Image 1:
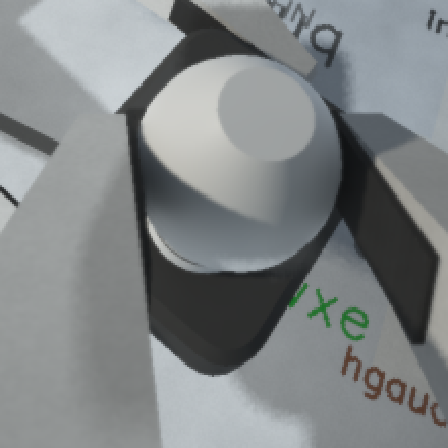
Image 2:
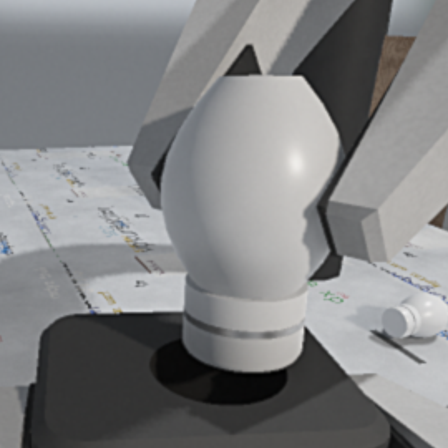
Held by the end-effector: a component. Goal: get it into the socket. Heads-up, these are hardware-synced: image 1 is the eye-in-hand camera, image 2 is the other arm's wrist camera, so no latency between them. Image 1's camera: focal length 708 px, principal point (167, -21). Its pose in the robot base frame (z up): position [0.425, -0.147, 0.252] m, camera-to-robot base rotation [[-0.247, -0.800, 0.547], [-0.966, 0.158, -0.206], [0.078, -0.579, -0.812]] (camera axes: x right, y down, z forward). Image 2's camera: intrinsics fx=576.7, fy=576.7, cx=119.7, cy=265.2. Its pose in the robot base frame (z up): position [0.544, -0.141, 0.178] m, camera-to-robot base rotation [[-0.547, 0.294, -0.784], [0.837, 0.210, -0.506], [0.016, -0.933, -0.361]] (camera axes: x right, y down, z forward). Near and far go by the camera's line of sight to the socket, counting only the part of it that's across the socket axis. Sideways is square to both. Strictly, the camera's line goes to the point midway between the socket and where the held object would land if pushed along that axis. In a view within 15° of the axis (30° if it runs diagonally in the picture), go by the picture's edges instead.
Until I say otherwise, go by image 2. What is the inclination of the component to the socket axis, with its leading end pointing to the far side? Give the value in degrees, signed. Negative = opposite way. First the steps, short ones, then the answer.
Leading end at (240, 345)
30 mm back along its center line: (253, 172)
If it were straight, that would be at (256, 174)
The difference has a component of 1.6 px to the far side
At about 1.19 px/mm, that's 1.6 / 1.19 = 1.3 mm
Its back end leans asin(1.3 / 30) = 2° that way, so its leading end points to the near side
Answer: -2

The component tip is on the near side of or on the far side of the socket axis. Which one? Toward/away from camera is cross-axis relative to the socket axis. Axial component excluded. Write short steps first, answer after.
Image 2: leading end at (240, 345), socket at (217, 366)
Image 1: leading end at (202, 212), socket at (198, 177)
Let g be the gap along the axis, d the offset away from image 2's camera, and s the offset to the right in image 2
s ≈ 3.5 mm
In image 2 it looks 4.1 mm out along the axis: 0.87 g + 0.49 d - 0.01 s = 4.1
In image 1 it looks 2.8 mm across the axis (right is positive): 0.83 d - 0.55 s = 2.8
Solving: g = 1.5 mm, d = 5.7 mm
Answer: Far side

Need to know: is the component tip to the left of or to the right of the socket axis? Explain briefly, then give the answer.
Leading end at (240, 345), socket at (217, 366)
Gap along the axis ≈ 1.5 mm
Pushed straight in, it lands at (239, 353)
Its miss has a component of 21.1 px right
Scale that way ≈ 5.98 px/mm
Offset = 21.1 / 5.98 = 3.5 mm
Answer: Right
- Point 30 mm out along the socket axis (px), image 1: (224, 107)
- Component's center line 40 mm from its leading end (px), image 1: (257, 126)
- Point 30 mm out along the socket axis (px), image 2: (231, 189)
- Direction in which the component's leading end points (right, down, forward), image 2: [0.00, 0.95, 0.30]
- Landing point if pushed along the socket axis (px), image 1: (201, 215)

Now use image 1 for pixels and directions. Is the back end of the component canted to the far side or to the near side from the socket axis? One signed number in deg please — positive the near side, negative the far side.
0

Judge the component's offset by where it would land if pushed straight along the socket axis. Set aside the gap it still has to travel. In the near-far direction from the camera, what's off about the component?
It's too near the camera.

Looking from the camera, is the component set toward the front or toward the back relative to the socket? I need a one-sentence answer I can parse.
It is set toward the front.
